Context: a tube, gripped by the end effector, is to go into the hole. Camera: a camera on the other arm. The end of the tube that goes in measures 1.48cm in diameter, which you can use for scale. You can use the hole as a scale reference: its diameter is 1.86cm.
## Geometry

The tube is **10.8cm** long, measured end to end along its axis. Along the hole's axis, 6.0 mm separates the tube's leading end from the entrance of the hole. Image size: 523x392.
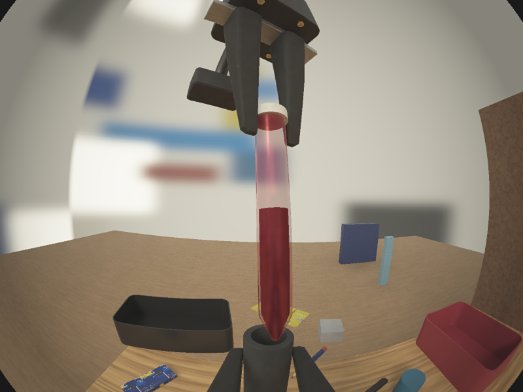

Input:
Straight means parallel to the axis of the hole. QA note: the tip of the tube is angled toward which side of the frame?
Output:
Right
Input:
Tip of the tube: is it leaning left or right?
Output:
Right.
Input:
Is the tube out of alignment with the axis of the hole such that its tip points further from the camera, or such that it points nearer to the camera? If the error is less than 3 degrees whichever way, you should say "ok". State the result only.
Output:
nearer
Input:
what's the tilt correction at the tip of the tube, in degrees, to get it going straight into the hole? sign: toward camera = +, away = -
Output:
-4°
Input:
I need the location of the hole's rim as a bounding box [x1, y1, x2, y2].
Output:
[250, 326, 286, 345]
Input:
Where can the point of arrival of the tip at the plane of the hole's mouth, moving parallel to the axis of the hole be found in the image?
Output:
[274, 348]
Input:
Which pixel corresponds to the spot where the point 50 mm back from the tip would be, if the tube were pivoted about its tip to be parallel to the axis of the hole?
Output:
[281, 232]
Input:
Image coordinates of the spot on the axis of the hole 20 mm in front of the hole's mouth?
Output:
[270, 302]
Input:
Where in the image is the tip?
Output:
[275, 339]
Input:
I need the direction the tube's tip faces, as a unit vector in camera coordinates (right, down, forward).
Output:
[0.02, 0.98, -0.20]
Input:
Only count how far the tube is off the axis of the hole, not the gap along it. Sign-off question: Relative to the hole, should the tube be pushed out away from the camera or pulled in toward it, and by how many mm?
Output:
Out away from the camera, 12 mm
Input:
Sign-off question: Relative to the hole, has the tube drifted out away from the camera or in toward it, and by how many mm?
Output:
In toward the camera, 12 mm
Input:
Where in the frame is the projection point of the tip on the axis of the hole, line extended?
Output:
[269, 326]
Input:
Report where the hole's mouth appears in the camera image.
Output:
[268, 335]
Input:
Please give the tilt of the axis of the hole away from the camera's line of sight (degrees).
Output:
56 degrees
